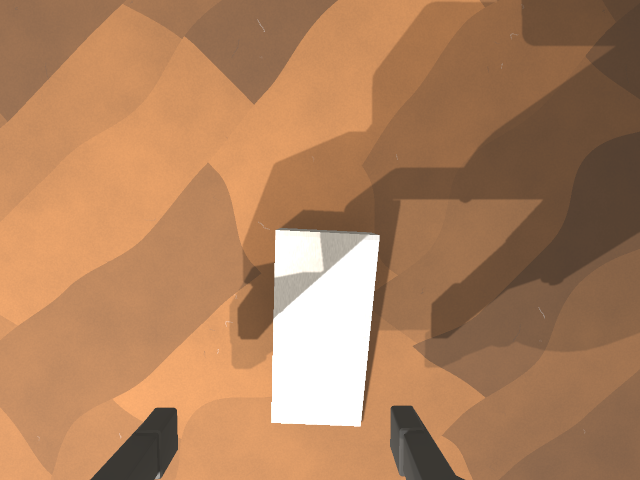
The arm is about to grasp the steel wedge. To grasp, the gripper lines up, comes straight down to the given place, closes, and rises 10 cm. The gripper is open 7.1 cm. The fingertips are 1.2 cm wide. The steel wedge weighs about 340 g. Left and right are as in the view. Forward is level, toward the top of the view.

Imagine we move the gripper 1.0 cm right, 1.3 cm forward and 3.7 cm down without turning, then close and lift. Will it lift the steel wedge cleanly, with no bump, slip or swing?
Yes.

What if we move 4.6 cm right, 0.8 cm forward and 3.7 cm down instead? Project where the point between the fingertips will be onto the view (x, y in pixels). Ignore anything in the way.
(398, 361)

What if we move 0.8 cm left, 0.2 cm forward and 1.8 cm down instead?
(267, 396)

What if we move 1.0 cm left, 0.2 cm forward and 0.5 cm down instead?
(256, 413)

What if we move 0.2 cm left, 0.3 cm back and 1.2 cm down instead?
(282, 416)

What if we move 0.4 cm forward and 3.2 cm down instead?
(290, 376)

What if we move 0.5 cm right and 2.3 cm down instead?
(301, 395)
